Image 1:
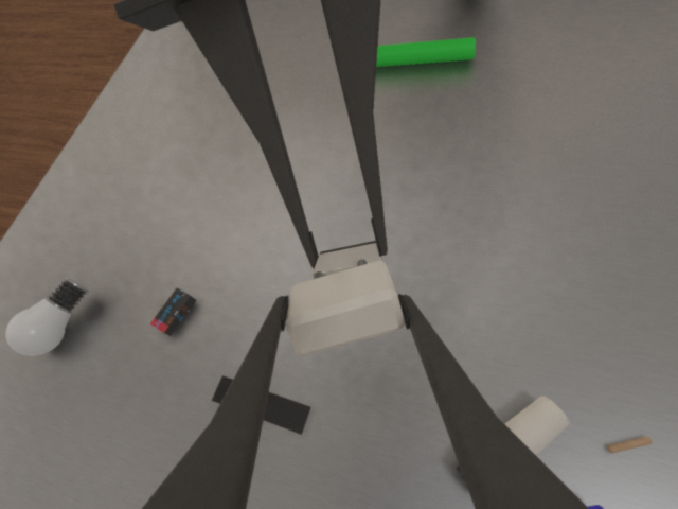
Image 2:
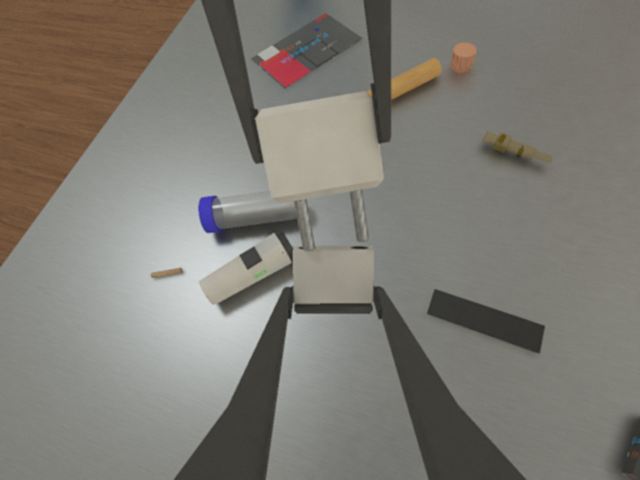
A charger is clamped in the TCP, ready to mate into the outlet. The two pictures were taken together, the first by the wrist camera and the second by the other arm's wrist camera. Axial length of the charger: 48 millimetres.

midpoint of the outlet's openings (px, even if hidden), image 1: [346, 277]
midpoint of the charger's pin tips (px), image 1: [340, 269]
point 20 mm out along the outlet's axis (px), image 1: [341, 302]
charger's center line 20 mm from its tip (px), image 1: [342, 289]
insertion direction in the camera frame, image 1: [0.11, -0.44, 0.89]
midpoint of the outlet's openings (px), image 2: [333, 247]
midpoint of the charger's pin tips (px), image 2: [336, 245]
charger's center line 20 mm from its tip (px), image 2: [327, 188]
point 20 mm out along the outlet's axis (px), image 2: [333, 192]
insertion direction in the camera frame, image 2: [0.00, 0.98, 0.18]
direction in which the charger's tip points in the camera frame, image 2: [0.17, 0.96, 0.24]
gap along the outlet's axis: 2.0 mm
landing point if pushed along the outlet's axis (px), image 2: [336, 250]
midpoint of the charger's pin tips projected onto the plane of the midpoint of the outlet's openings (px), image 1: [341, 267]
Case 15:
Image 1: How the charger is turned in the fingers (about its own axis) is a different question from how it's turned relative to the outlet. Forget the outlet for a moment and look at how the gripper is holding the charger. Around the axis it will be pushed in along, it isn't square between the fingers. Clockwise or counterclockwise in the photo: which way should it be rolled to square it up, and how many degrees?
clockwise, 17 degrees
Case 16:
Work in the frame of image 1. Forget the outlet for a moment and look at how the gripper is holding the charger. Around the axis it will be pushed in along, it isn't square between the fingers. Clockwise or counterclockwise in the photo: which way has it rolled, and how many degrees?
counterclockwise, 17 degrees
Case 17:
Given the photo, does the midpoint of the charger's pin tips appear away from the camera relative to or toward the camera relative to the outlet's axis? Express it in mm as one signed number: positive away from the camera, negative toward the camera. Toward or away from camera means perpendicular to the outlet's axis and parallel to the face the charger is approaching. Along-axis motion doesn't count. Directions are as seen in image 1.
-4.4
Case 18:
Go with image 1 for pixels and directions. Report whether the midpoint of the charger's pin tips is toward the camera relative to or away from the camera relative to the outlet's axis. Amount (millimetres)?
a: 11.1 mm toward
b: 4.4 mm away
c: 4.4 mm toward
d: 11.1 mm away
c
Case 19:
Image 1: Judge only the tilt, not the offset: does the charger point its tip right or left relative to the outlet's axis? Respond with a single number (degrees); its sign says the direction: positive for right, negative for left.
-7
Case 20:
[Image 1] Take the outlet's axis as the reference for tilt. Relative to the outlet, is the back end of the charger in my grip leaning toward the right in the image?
Yes
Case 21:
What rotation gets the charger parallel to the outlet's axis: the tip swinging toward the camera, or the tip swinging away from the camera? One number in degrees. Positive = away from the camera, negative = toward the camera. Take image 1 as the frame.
-7
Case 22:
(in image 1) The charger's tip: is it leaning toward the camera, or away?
away
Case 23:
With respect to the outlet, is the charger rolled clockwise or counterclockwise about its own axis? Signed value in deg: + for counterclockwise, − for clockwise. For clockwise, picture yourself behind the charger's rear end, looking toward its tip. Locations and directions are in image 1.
1
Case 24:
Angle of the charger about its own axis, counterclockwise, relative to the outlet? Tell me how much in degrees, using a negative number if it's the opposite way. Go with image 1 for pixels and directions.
1
